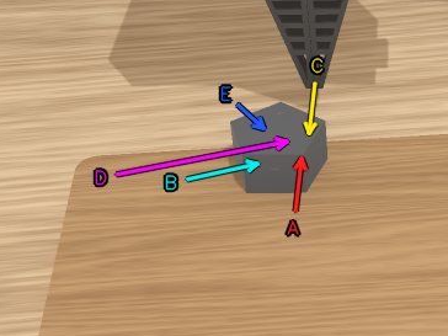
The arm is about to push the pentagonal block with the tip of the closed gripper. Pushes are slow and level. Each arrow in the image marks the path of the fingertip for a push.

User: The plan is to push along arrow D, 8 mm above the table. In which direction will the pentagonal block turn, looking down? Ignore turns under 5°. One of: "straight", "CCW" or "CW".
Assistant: CW
